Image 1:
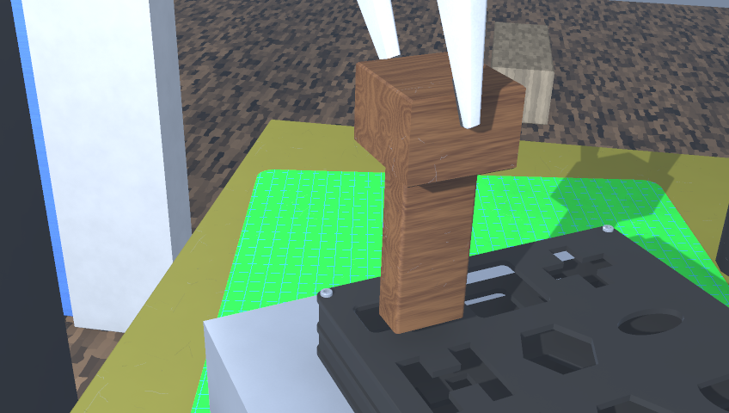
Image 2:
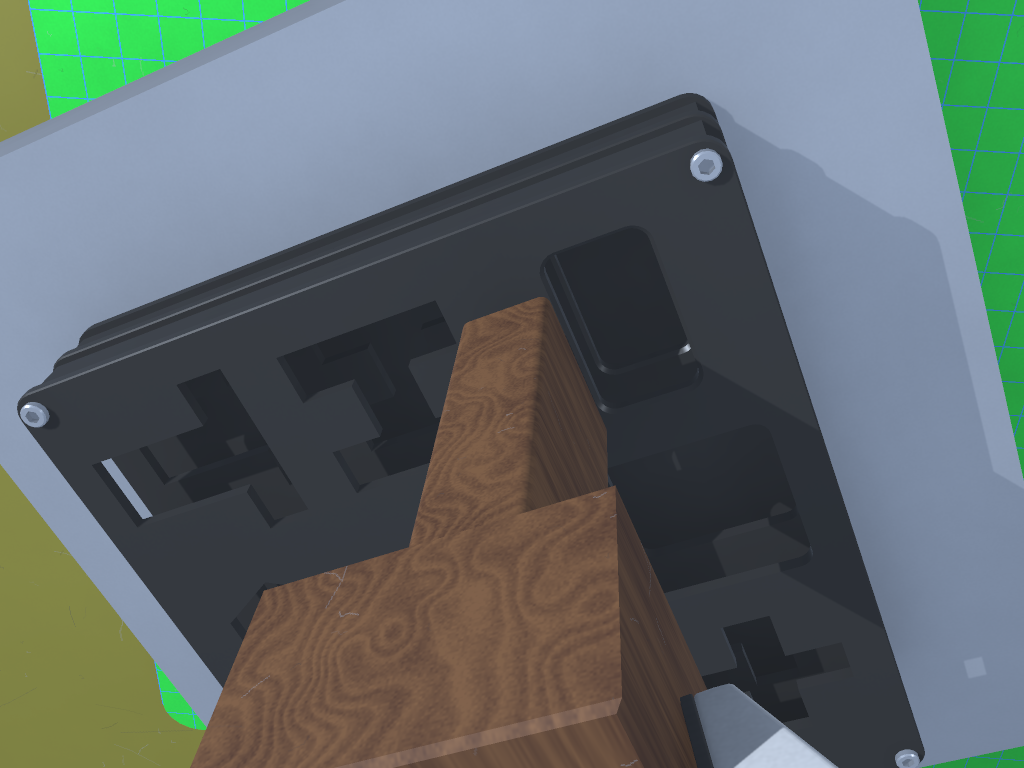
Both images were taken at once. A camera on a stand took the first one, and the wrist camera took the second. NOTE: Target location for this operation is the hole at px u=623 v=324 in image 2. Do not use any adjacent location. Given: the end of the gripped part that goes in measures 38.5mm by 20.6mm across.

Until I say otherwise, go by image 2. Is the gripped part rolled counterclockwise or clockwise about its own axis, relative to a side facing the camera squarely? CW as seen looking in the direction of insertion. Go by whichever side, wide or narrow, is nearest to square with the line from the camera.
counterclockwise
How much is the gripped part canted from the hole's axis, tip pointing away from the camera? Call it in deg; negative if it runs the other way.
-0.1
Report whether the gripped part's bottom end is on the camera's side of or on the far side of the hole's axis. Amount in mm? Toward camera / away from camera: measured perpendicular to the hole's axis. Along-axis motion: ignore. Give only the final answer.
far side, 9.3 mm
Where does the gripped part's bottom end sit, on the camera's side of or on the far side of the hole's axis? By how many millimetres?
far side, 9.3 mm
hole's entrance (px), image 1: (398, 310)
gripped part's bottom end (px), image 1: (421, 314)
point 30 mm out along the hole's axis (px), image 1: (401, 261)
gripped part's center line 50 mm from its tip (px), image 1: (427, 226)
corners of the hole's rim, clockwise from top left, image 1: (352, 307), (423, 290), (445, 314), (372, 332)
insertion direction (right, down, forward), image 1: [-0.03, 0.89, 0.46]
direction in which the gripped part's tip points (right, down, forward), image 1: [-0.03, 0.89, 0.46]
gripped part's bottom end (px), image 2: (536, 381)
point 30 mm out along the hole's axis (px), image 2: (626, 390)
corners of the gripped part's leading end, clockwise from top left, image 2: (459, 324), (546, 294), (609, 435), (527, 461)
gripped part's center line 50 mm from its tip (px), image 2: (523, 517)
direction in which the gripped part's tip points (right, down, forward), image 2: [0.06, -0.50, 0.87]
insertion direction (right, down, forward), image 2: [0.07, -0.49, 0.87]
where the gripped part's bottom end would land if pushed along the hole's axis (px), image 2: (539, 358)
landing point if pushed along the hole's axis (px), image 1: (419, 332)
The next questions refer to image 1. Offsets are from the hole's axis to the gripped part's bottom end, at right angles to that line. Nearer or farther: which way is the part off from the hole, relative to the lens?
Nearer
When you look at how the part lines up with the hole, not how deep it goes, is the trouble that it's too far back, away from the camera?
No
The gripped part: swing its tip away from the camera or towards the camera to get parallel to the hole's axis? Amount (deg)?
away, 0.2°
